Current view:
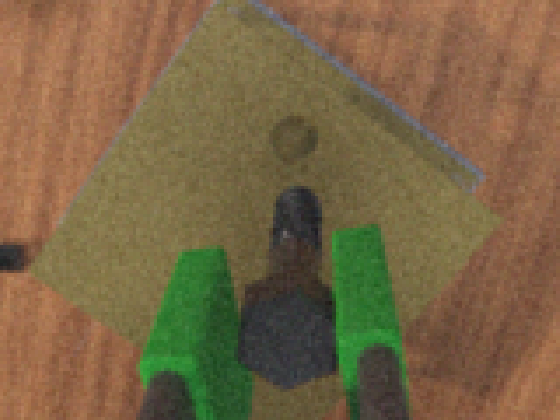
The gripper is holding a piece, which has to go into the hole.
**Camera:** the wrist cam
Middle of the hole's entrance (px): [296, 139]
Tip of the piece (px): [298, 206]
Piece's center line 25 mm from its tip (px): [295, 252]
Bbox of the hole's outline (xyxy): [274, 117, 318, 160]
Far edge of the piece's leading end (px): [296, 227]
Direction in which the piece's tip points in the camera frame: [-0.01, -0.30, 0.95]
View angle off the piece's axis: 20°

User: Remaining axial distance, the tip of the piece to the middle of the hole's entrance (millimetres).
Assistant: Hard to tell at this size: about 25 to 48 mm. A closer look would settle it.
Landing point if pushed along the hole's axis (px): [301, 153]

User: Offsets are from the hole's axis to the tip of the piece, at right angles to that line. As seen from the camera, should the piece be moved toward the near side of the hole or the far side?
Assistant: near
